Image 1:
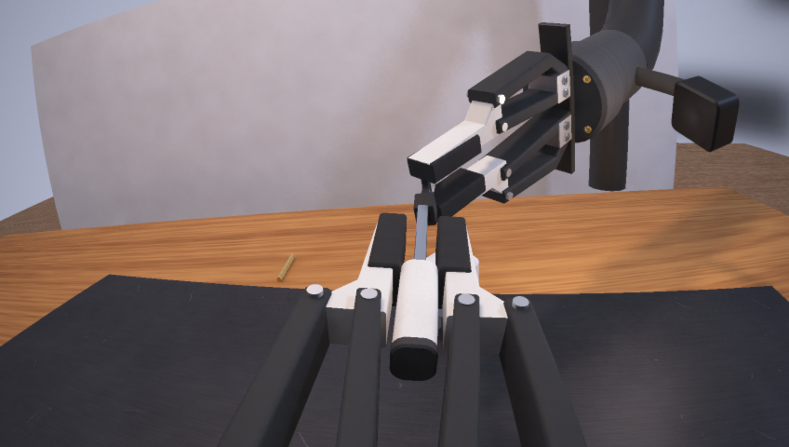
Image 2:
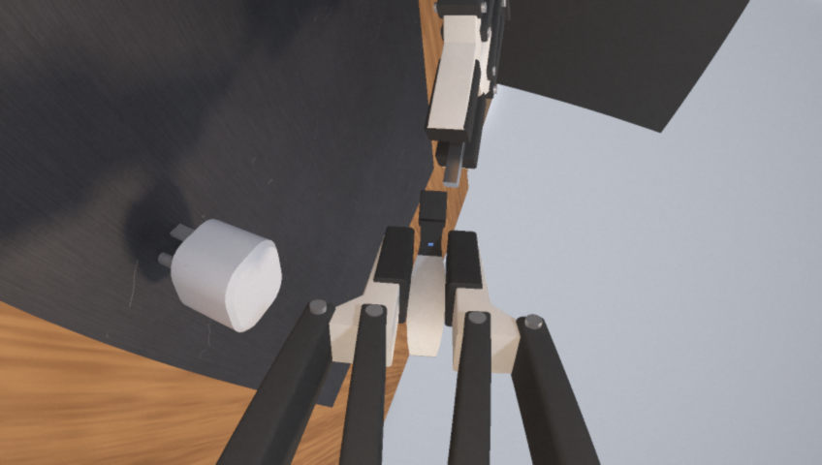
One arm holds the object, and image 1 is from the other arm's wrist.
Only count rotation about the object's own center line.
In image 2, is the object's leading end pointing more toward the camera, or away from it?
Away

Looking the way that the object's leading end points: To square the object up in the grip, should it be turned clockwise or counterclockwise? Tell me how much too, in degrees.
0°
